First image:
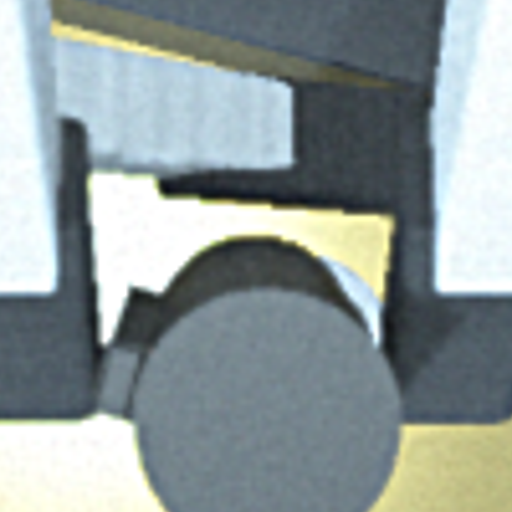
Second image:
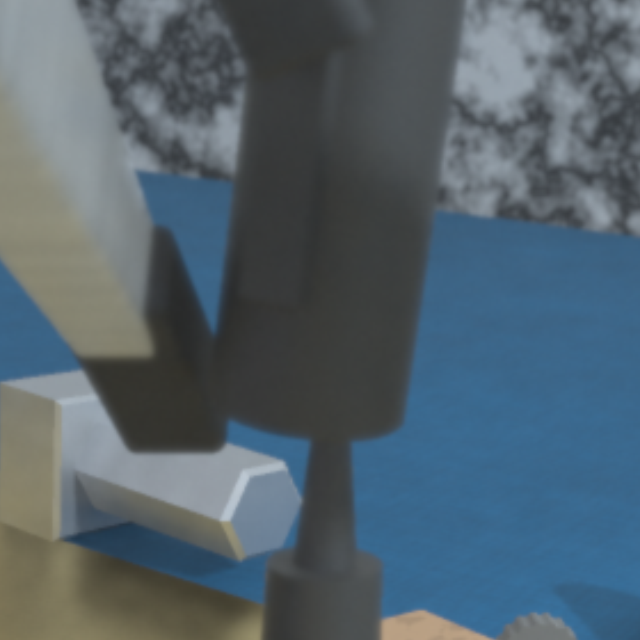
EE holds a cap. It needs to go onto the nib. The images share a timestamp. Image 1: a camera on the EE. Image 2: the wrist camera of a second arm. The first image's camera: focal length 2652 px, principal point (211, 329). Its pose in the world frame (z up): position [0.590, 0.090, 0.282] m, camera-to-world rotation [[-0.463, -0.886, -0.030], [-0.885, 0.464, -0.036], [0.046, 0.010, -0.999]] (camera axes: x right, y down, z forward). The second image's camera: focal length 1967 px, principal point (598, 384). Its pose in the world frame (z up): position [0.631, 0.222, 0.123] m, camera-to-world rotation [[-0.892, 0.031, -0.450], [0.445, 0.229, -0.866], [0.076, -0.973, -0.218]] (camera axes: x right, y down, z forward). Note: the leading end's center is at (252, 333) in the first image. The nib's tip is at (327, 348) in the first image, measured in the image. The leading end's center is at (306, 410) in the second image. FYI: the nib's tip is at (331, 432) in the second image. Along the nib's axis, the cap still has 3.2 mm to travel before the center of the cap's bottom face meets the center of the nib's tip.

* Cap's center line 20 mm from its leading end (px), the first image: (257, 364)
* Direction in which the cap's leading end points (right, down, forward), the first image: [0.00, -0.10, 0.99]
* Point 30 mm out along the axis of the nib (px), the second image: (349, 57)
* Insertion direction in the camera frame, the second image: [-0.08, 0.97, 0.22]
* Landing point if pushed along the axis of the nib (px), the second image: (304, 449)
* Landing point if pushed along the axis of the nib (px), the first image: (250, 333)
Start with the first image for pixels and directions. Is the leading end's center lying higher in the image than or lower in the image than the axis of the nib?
Higher
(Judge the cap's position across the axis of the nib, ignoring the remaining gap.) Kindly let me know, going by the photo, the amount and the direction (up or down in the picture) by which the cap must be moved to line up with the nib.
Down, 1.2 mm
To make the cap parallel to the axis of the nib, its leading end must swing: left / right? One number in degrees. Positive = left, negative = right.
+2.6
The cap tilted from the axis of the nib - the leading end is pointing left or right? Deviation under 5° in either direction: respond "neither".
neither
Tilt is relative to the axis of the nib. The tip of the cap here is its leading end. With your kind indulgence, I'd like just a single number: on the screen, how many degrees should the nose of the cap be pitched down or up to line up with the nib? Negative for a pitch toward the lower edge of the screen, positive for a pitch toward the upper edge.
-5.2°
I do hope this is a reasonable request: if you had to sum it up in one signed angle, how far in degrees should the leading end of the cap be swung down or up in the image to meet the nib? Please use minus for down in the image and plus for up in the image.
-5.2°
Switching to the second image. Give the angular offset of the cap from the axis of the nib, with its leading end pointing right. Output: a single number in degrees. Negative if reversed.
-4.8
